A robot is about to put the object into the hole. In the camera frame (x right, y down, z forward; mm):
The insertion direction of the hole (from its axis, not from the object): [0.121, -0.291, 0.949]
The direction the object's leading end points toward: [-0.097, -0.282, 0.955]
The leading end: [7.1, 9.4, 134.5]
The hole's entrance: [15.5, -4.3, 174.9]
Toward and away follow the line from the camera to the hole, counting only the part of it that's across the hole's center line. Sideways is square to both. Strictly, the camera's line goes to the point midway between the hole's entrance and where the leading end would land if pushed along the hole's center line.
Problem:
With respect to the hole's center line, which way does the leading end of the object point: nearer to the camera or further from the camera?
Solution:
further
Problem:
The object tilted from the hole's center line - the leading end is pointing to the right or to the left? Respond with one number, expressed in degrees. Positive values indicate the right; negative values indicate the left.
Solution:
-12
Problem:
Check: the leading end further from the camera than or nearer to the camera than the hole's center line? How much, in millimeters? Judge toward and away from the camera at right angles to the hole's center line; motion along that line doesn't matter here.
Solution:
1.7 mm further
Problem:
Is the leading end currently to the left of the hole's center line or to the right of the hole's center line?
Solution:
left
